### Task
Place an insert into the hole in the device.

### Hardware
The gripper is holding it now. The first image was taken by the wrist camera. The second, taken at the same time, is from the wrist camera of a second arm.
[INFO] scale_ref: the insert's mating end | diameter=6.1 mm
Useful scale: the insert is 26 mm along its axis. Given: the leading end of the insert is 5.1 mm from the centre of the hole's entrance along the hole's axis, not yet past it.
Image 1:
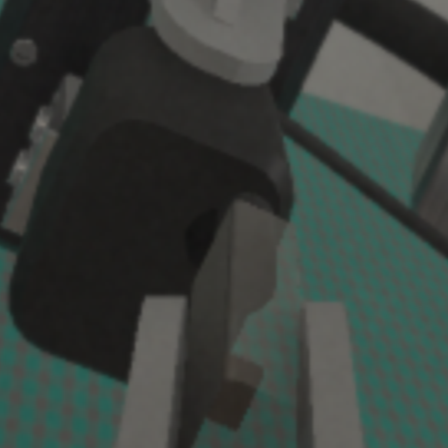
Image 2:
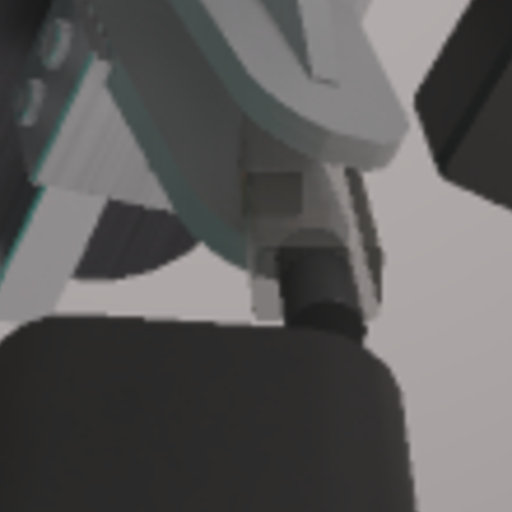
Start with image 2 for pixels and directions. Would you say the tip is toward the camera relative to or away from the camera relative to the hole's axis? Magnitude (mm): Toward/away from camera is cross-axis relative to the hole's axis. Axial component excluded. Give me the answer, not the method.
0.0 mm
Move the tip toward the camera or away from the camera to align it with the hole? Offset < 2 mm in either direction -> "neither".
neither
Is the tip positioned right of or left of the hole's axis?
Right
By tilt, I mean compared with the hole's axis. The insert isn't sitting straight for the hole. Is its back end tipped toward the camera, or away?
Away
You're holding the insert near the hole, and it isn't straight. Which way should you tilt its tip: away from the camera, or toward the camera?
away
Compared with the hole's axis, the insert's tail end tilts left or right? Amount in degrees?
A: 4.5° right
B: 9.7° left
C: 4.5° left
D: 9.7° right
C
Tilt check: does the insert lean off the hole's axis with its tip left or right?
Right
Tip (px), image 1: (245, 220)
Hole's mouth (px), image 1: (215, 241)
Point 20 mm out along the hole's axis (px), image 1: (225, 389)
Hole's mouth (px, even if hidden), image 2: (246, 388)
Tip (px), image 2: (326, 334)
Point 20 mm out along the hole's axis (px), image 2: (250, 204)
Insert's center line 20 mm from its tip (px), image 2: (298, 180)
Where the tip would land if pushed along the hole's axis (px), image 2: (330, 389)
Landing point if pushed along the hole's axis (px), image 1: (241, 191)
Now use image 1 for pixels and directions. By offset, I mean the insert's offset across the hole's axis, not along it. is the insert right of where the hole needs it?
yes
